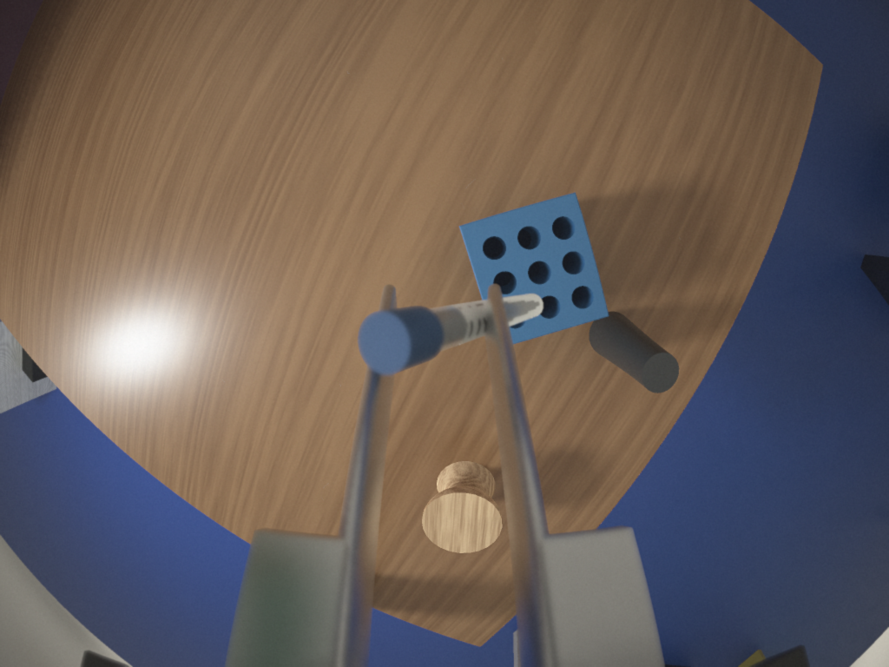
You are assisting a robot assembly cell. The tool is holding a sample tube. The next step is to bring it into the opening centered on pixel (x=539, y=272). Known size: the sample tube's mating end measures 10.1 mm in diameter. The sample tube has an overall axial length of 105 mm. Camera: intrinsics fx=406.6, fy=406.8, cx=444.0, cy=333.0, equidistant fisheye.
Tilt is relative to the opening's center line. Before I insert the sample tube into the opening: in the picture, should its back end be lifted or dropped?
Dropped
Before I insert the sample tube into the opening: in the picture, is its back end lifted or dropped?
Lifted
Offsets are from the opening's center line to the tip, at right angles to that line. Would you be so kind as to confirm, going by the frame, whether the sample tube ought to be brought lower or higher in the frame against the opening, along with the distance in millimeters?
Higher, 11.0 mm
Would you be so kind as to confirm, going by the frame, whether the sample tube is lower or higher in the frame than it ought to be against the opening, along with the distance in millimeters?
Lower, 11.0 mm
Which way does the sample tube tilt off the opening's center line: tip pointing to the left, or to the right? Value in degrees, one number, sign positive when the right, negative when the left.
21.5
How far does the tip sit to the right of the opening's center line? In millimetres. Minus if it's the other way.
-8.4
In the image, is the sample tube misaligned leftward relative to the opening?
Yes
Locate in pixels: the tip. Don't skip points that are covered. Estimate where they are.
(532, 305)
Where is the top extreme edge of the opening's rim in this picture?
(539, 261)
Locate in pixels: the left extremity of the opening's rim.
(527, 272)
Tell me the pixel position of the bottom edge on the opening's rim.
(539, 284)
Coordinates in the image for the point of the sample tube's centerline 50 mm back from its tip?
(489, 316)
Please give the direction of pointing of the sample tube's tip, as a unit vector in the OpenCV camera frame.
[0.46, -0.13, 0.88]
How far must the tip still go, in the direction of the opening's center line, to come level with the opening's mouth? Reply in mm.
Unclear from nearly end-on: about 36 to 58 mm. A side view would help.
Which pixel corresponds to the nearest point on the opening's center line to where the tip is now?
(552, 279)
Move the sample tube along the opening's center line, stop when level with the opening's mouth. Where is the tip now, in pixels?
(523, 293)
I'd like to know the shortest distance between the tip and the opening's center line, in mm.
13.9 mm
